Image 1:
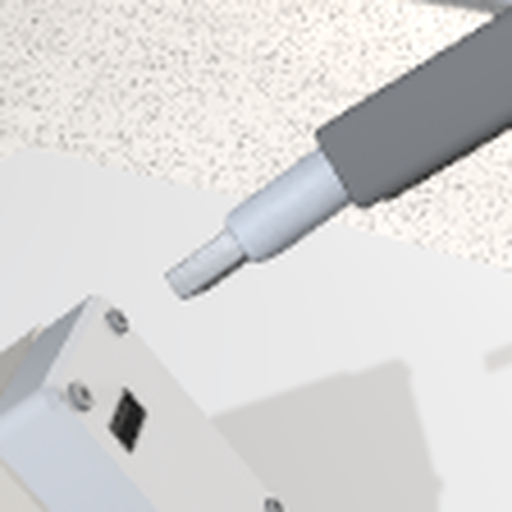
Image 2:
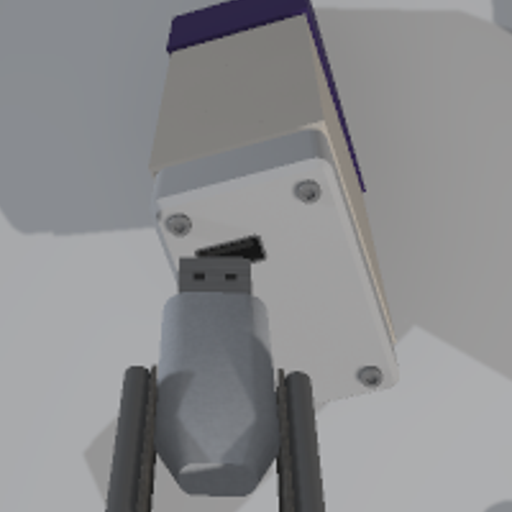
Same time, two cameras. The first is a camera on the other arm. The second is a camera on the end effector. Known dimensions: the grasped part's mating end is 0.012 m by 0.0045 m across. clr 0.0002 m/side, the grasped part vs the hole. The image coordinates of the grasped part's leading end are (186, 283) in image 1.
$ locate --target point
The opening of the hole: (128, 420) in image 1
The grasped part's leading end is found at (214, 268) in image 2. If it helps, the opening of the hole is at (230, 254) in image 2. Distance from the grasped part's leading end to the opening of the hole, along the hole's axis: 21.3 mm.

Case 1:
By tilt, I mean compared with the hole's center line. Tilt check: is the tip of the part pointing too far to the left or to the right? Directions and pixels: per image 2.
left
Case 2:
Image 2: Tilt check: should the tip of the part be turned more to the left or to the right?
right
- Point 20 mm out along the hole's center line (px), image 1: (229, 355)
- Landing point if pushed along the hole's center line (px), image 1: (79, 357)
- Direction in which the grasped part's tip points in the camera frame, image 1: [-0.72, 0.51, 0.48]
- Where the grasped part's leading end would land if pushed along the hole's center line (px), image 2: (217, 200)
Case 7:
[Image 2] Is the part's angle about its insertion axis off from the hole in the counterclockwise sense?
No.
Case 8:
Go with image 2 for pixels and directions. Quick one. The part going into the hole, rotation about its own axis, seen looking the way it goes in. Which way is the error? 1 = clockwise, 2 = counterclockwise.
1
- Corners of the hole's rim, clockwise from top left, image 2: (196, 252), (257, 236), (264, 257), (204, 272)
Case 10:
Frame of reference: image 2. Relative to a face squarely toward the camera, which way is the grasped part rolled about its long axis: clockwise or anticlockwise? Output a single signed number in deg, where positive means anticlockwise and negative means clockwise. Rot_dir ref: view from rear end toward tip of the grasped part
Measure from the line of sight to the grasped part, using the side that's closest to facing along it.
-2
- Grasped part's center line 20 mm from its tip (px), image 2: (215, 347)
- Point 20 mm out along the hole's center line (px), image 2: (229, 323)
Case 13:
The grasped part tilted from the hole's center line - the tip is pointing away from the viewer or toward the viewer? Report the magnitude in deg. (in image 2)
1 degree away
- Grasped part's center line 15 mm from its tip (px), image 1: (266, 225)
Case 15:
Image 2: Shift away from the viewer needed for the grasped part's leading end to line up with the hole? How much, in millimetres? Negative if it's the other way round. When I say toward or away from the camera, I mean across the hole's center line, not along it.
12.0
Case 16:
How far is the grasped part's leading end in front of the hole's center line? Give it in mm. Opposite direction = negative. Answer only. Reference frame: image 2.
12.0
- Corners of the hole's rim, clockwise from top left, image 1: (126, 389), (145, 412), (130, 452), (109, 429)
